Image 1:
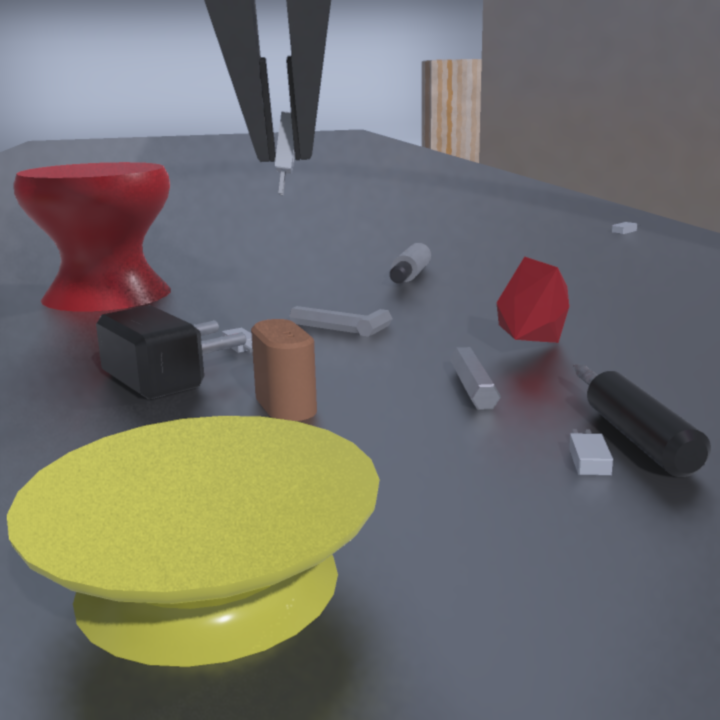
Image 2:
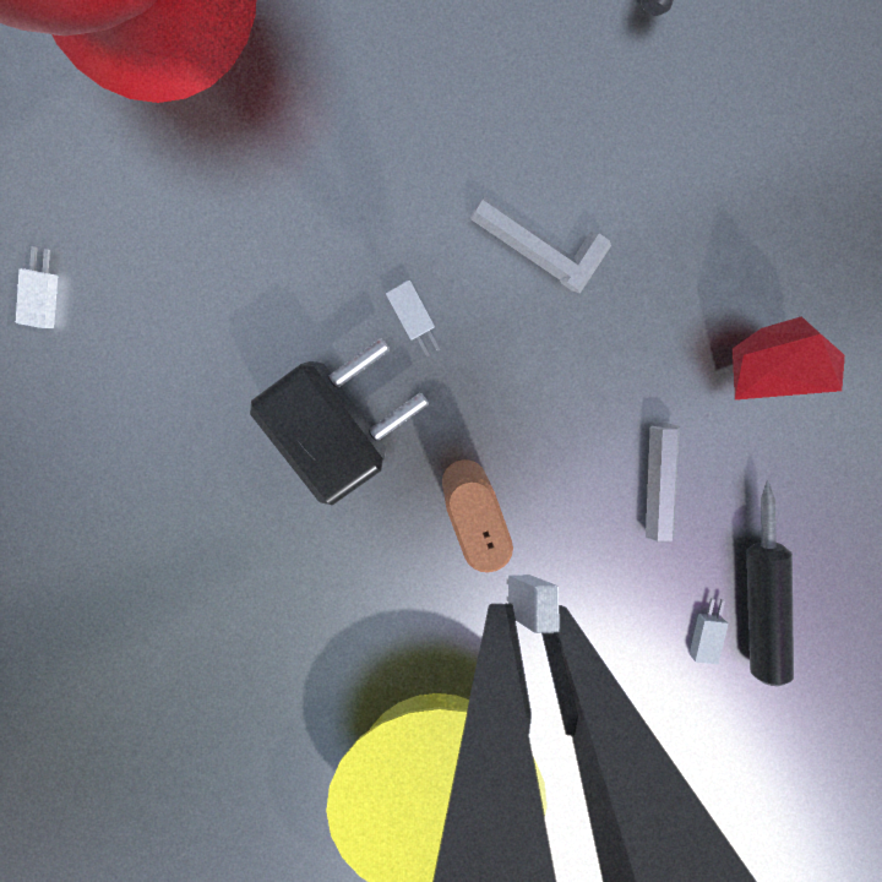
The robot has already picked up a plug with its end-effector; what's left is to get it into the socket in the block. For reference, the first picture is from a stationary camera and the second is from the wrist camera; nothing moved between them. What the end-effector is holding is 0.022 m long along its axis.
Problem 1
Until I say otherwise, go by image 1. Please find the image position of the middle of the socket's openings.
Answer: [289, 334]
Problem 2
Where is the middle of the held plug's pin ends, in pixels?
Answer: [280, 194]
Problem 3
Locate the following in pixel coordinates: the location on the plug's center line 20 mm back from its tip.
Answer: [289, 122]
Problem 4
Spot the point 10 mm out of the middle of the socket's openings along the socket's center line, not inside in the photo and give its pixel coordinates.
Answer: [287, 301]
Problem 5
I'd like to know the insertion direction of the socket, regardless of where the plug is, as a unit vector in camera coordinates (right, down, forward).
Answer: [0.02, 0.95, 0.33]
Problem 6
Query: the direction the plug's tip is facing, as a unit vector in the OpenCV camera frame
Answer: [-0.12, 0.99, 0.05]
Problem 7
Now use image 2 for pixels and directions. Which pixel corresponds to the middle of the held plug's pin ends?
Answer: [508, 589]
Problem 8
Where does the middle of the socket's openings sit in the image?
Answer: [488, 540]
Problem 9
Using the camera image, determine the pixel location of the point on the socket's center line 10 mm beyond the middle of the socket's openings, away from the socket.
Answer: [492, 553]
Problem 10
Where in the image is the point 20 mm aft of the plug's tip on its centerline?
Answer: [543, 607]
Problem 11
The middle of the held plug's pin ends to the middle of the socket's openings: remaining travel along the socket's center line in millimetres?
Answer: 40 mm
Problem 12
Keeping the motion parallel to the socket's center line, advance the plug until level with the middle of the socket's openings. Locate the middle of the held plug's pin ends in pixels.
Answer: [486, 527]
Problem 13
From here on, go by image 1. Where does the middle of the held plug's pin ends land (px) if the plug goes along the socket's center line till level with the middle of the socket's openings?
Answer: [287, 330]
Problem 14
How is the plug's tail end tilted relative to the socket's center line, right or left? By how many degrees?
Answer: Right, 10°
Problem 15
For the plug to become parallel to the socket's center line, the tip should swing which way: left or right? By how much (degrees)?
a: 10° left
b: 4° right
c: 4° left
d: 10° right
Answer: d
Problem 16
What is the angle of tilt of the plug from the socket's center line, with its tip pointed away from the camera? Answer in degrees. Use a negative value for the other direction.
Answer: -16
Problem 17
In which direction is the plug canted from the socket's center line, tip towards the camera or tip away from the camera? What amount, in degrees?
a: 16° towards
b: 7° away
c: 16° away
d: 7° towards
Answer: a
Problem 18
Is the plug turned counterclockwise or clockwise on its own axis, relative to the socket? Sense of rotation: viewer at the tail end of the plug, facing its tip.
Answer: Clockwise
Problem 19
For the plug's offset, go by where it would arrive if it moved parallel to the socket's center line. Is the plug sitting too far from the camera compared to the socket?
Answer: Yes
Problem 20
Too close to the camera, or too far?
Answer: Too far.
